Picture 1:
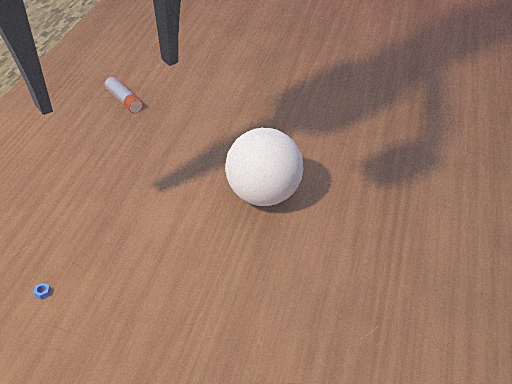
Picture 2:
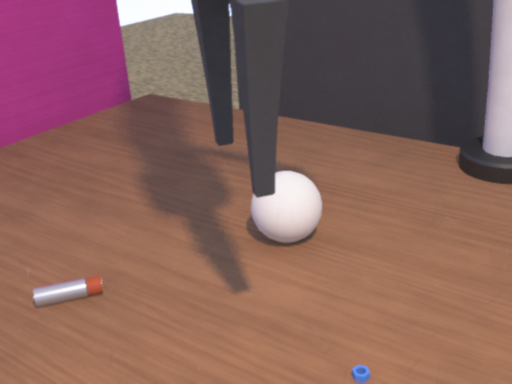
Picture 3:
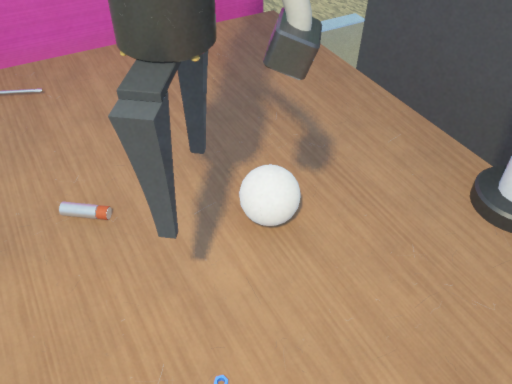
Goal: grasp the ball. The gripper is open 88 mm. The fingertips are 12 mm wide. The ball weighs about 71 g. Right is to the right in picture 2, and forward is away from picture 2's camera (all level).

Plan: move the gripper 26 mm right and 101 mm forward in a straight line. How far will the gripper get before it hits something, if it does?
All the way
